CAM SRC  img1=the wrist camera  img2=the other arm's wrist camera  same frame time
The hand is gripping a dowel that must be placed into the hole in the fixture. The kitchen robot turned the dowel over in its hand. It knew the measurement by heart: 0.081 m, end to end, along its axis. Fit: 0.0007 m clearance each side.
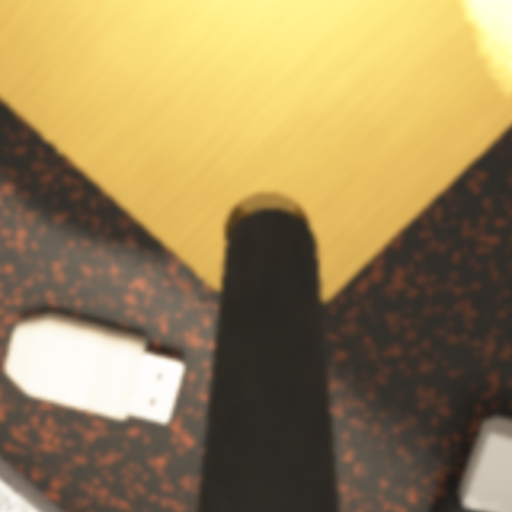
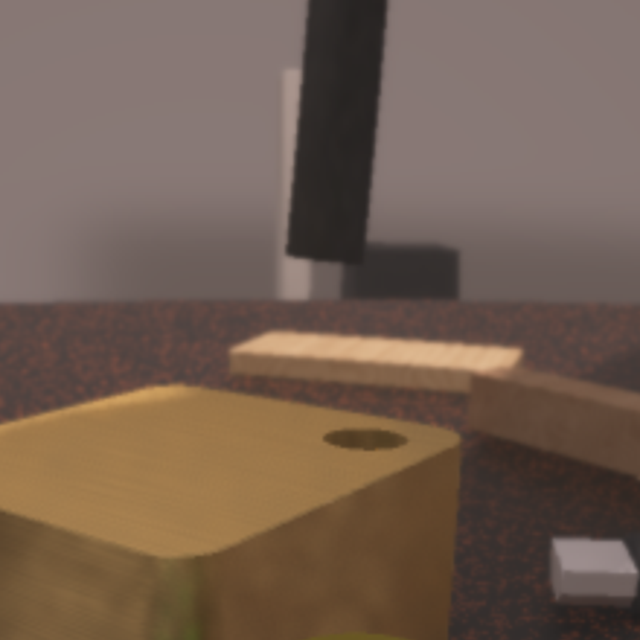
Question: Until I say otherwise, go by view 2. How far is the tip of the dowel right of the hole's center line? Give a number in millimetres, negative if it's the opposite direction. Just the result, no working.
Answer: -7.1
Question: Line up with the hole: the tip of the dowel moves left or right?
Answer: right
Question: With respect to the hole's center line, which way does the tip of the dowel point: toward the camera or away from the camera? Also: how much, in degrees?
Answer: 1° toward
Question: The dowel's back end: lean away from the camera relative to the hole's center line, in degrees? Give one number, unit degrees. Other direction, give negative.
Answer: 1
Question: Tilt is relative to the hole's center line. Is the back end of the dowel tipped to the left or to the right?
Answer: right
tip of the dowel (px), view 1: x=271, y=251
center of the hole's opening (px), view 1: x=267, y=233
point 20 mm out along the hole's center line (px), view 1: x=265, y=277
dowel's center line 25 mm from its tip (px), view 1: x=270, y=344
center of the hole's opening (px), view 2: x=365, y=439
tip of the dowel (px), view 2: x=324, y=259
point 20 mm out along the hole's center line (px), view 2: x=369, y=315
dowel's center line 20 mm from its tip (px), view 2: x=336, y=131
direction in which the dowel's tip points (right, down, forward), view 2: [-0.08, 0.97, 0.24]
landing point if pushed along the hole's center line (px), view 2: x=321, y=438
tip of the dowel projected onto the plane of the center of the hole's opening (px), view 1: x=273, y=190
